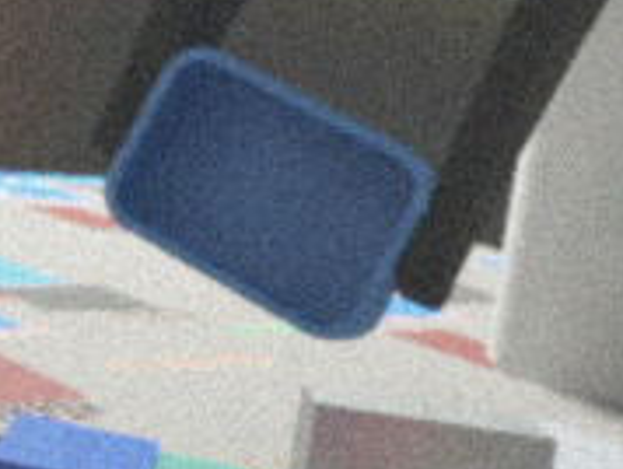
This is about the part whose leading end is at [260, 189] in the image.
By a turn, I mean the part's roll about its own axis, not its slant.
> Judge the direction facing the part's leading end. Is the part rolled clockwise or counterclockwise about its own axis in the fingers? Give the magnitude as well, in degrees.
6° clockwise

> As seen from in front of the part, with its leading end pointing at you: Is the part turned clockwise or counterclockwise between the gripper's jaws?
Clockwise
